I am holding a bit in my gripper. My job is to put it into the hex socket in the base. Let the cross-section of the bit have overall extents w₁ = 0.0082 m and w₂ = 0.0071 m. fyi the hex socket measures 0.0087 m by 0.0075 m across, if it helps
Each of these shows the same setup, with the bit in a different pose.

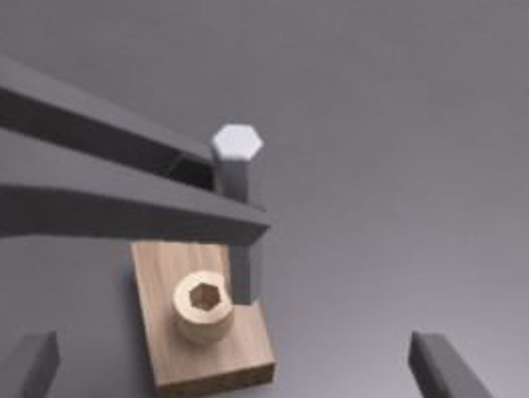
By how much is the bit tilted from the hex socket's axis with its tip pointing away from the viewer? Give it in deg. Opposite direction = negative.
3
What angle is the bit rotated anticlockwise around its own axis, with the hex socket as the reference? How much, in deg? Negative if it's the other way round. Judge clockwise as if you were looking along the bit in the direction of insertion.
11
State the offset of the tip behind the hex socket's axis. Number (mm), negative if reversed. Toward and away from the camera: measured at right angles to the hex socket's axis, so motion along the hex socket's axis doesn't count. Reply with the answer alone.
-5.3
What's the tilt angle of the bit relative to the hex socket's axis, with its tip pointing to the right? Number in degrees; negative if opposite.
3
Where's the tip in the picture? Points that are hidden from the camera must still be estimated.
(243, 292)

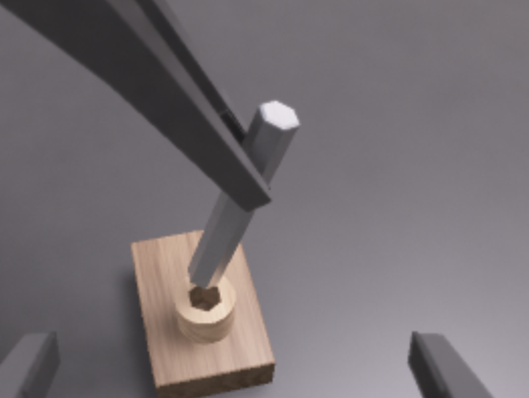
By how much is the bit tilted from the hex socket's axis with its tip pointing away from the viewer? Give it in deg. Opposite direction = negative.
-5
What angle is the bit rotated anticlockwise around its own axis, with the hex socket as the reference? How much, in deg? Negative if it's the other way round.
-2
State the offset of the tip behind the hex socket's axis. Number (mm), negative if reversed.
2.4
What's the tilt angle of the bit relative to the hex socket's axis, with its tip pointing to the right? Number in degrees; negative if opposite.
-18
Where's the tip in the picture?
(202, 276)

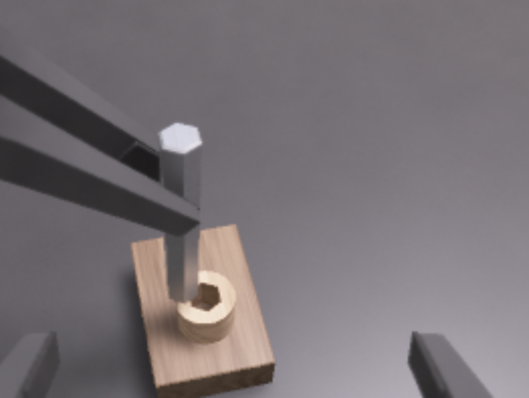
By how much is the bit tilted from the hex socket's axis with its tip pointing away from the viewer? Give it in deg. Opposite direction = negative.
-2
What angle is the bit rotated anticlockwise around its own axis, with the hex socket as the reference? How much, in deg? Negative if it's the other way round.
0
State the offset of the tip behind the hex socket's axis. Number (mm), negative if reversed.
1.4
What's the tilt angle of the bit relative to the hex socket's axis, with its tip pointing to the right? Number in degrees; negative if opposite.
-3
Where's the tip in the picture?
(182, 290)

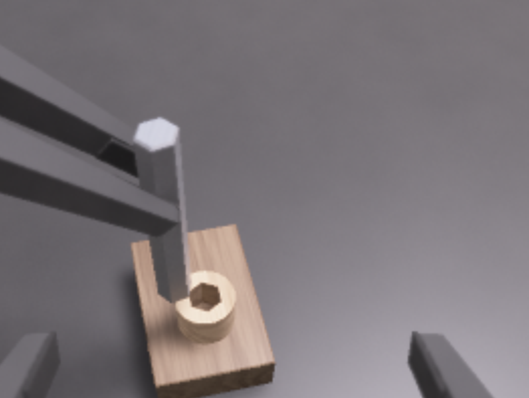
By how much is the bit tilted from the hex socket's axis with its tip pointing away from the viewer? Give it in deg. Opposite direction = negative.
-1
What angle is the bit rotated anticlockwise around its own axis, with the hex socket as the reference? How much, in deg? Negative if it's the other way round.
-20
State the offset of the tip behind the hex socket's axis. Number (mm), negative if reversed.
-1.0
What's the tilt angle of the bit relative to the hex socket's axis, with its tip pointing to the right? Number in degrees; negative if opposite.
0
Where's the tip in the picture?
(175, 289)

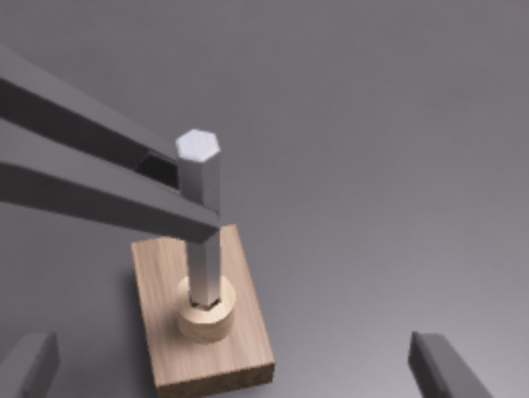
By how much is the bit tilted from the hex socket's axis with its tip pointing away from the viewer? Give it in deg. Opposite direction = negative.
0
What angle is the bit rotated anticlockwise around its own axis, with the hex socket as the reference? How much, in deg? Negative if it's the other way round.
0
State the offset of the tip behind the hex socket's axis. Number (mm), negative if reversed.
0.0
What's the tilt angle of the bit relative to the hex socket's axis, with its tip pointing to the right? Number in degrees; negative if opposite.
0
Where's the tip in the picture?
(204, 292)

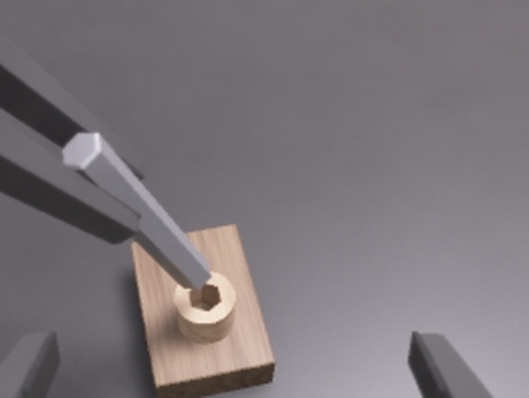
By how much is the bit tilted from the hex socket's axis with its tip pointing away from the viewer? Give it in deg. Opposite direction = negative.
5
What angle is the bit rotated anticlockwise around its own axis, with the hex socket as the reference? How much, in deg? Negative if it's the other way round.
0
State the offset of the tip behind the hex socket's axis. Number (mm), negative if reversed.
-1.1
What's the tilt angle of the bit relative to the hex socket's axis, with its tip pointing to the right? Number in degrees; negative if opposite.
21
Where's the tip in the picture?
(196, 275)

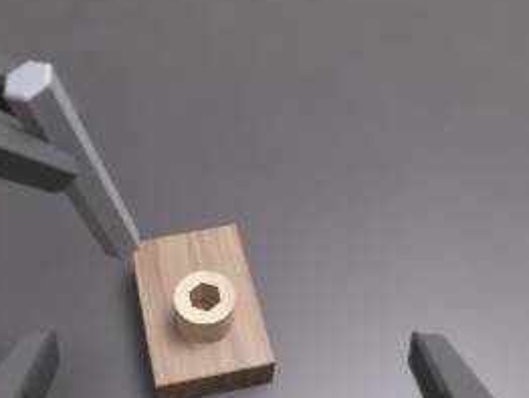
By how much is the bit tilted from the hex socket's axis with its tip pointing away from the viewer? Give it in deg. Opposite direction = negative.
5
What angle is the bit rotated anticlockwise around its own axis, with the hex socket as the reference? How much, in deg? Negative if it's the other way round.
-5
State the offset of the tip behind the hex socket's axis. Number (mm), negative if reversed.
0.0
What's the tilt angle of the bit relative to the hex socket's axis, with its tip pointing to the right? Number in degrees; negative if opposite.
9
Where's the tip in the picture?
(122, 244)

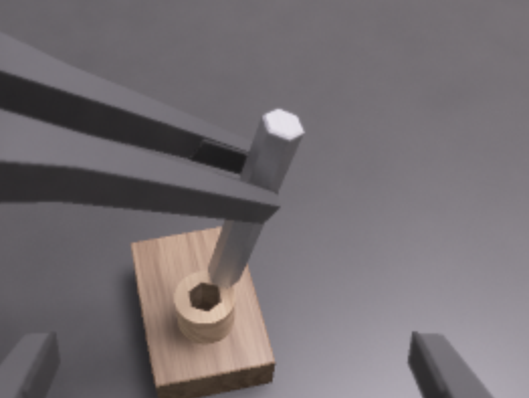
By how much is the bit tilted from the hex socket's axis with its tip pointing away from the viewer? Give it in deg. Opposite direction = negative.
-2
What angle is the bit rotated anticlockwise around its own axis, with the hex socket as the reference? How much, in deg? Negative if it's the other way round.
0
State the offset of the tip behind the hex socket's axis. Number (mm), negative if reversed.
3.8
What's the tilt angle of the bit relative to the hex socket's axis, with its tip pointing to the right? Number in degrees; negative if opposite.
-13
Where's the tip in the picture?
(222, 275)
